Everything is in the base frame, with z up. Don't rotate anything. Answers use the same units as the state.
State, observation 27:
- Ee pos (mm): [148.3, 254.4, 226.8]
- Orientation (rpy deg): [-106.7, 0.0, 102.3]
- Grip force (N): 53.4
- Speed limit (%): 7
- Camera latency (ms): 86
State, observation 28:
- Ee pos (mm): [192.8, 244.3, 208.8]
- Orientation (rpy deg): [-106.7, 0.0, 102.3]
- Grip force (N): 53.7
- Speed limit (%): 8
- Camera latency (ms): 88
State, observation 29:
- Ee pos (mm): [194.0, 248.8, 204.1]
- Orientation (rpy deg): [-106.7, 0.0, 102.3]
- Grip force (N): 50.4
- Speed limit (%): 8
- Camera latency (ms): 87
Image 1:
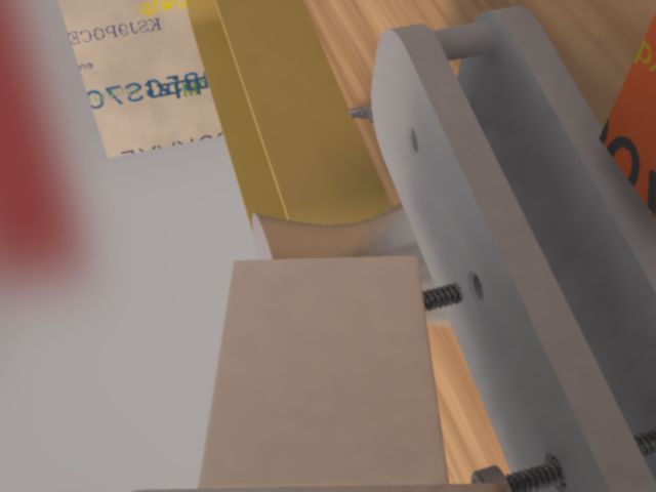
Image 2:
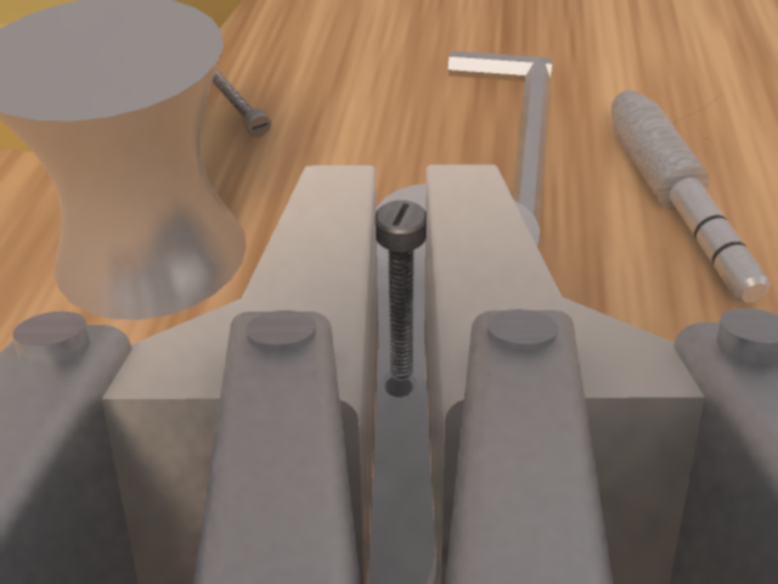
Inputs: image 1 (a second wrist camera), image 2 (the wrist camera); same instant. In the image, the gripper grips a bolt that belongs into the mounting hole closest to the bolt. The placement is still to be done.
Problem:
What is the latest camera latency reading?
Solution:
87 ms
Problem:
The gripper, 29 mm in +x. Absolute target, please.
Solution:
[223.0, 248.8, 204.1]
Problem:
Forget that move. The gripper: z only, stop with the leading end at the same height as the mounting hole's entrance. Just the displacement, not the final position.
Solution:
[0.0, 0.0, -2.7]
